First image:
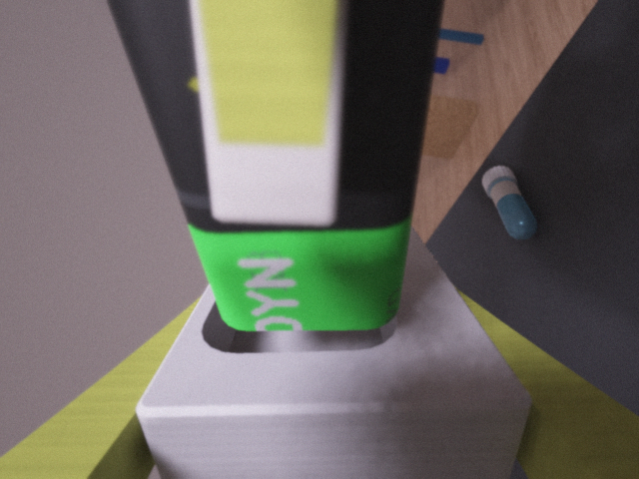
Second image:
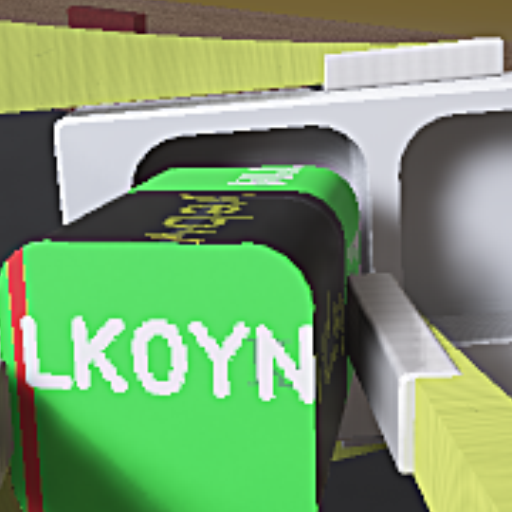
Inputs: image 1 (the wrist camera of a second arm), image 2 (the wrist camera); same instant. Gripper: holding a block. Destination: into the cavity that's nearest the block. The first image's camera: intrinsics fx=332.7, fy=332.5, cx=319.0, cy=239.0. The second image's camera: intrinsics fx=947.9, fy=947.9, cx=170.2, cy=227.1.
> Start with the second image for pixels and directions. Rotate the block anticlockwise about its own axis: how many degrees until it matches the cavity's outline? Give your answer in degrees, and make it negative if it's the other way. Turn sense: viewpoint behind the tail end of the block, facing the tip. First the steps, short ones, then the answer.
Across its tip, its midline runs from (145, 272) to (359, 277)
Matched to the cavity, that would run from (145, 275) to (359, 273)
So it's rolled about 2° clockwise
Answer: 2
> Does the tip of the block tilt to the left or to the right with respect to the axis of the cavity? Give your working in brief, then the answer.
Tip at (249, 274)
50 mm back along its center line: (154, 398)
If it were straight, that would be at (285, 401)
The difference has a component of 130.0 px to the left
At about 10.03 px/mm, that's 130.0 / 10.03 = 13.0 mm
Its tail end leans asin(13.0 / 50) = 15° that way, so its tip points to the right
Answer: Right
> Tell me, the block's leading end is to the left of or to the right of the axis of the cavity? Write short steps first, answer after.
Tip at (249, 274), cavity at (253, 248)
Gap along the axis ≈ 7.4 mm
Pushed straight in, it lands at (246, 263)
Its miss has a component of 7.5 px to the left
Scale that way ≈ 6.34 px/mm
Offset = 7.5 / 6.34 = 1.2 mm
Answer: Left
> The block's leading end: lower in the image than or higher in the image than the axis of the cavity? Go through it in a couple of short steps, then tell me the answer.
Tip at (249, 274), cavity at (253, 248)
Gap along the axis ≈ 7.4 mm
Pushed straight in, it lands at (246, 263)
Its miss has a component of 15.2 px toward the bottom of the picture
Scale that way ≈ 6.17 px/mm
Offset = 15.2 / 6.17 = 2.5 mm
Answer: Lower
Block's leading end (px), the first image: (311, 264)
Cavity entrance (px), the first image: (302, 292)
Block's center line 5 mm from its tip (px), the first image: (309, 246)
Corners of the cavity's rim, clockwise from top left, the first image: (237, 257), (374, 252), (407, 349), (186, 354)
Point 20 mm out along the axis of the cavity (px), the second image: (264, 280)
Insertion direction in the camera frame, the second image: [0.01, -0.20, 0.98]
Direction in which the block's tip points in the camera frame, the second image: [0.27, -0.20, 0.94]
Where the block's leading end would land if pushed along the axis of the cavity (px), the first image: (312, 295)
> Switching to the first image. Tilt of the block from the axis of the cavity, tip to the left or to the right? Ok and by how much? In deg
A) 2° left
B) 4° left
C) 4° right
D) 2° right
D
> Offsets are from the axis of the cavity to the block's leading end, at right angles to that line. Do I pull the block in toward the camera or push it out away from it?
Push it out away from the camera, 1.5 mm.
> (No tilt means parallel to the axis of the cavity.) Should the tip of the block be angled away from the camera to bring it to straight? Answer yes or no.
no
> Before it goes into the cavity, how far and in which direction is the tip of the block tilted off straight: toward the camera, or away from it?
15° away from the camera
